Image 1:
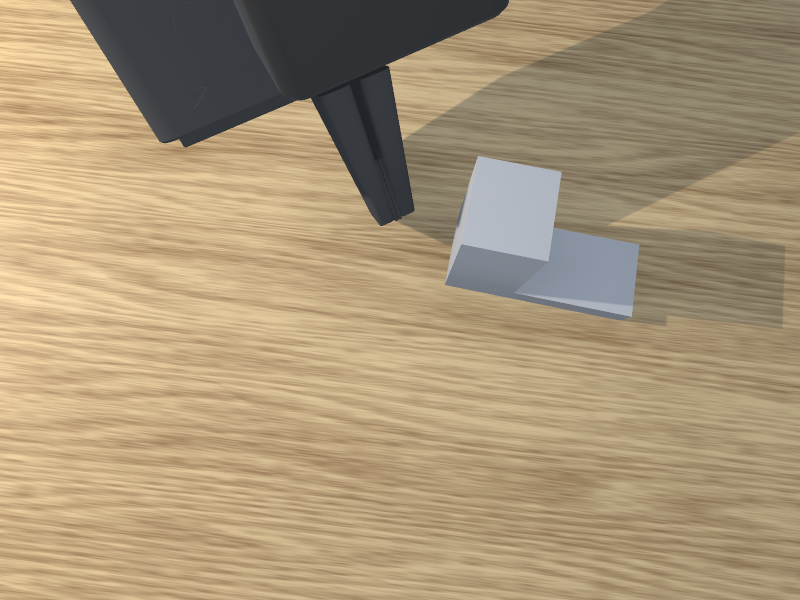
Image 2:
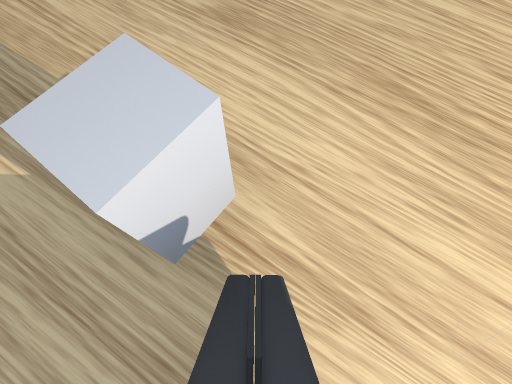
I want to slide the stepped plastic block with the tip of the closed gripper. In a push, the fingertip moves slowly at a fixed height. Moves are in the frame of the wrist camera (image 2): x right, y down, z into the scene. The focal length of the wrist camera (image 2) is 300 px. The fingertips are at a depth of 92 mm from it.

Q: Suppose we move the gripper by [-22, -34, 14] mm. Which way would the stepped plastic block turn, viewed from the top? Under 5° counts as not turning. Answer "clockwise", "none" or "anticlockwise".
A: anticlockwise
